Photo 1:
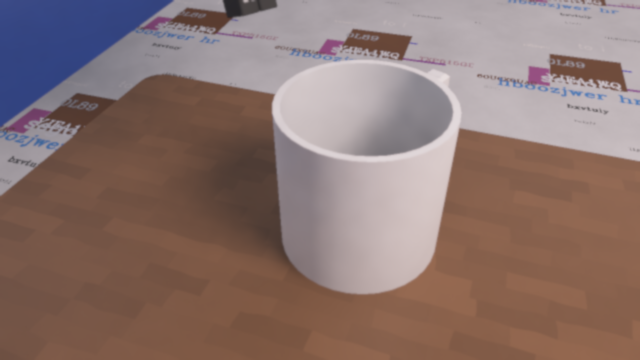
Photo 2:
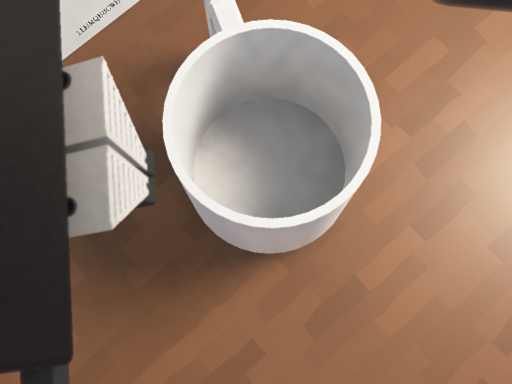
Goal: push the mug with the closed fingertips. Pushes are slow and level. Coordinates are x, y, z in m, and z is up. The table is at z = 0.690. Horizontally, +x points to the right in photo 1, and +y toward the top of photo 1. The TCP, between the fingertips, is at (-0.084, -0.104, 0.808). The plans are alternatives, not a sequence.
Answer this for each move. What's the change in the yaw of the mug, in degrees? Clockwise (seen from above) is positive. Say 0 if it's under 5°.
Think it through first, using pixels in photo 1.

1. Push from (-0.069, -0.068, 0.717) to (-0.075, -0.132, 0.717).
Center of mass: (367, 179)
Path: (295, 131) to (280, 202)
Looking along the push, its line passes 0.045 m right of the center of mass.
Pushing on the right turns it counterclockwise.
Answer: -34

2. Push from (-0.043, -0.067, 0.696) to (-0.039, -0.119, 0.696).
Center of mass: (367, 179)
Path: (337, 156) to (346, 212)
Looking along the push, its line passes 0.010 m right of the center of mass.
Pushing on the right turns it counterclockwise.
Answer: -23
